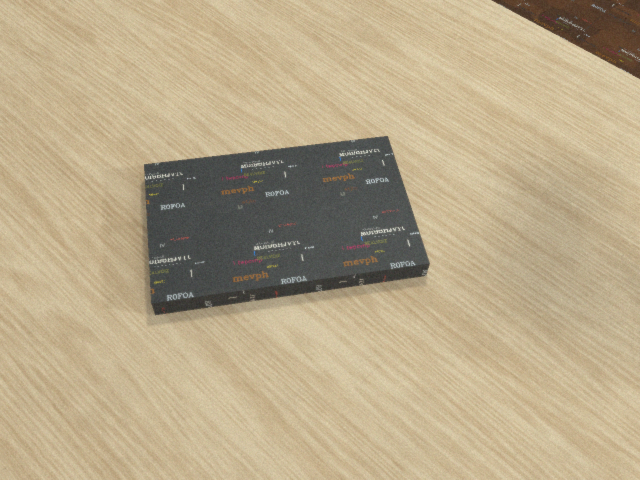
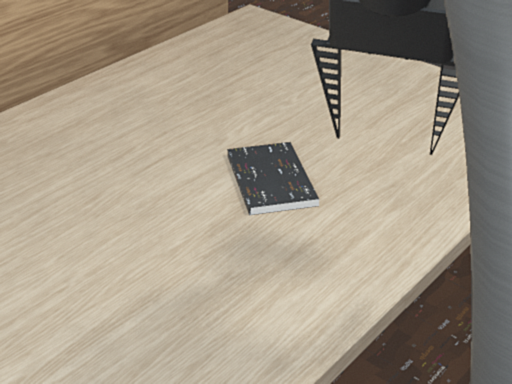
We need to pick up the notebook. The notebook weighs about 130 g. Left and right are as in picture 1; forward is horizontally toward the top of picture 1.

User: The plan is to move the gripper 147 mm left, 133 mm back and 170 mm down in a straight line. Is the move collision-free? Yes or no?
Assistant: No
